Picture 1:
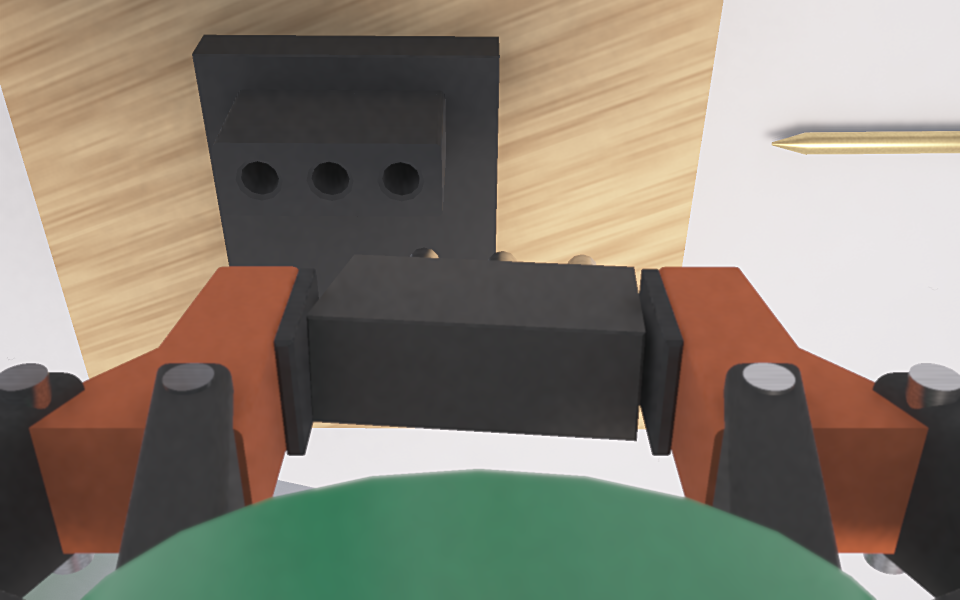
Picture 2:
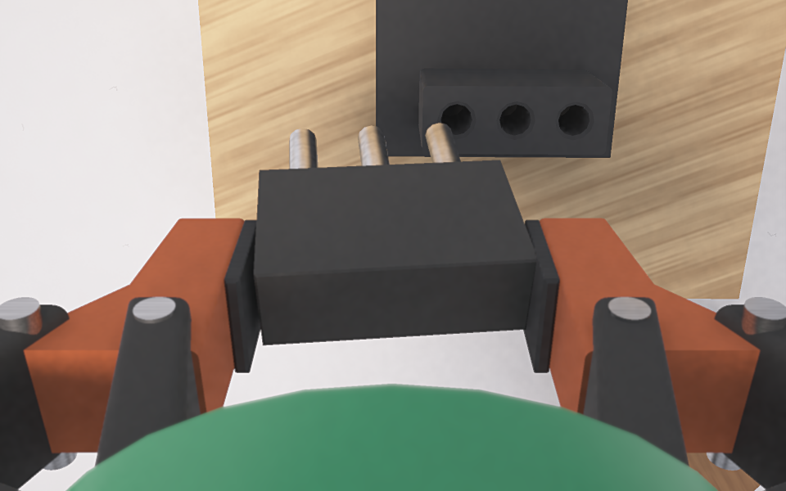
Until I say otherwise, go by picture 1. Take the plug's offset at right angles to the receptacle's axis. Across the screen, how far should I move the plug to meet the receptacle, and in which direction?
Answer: 29 mm to the left

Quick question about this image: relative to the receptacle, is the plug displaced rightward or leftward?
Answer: It's displaced rightward.

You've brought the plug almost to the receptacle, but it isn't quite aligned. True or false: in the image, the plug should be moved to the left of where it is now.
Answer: True

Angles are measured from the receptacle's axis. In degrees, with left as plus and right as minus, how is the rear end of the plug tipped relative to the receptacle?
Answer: +8°

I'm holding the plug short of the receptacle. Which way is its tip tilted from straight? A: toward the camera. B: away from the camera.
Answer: B

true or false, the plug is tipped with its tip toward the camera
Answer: false
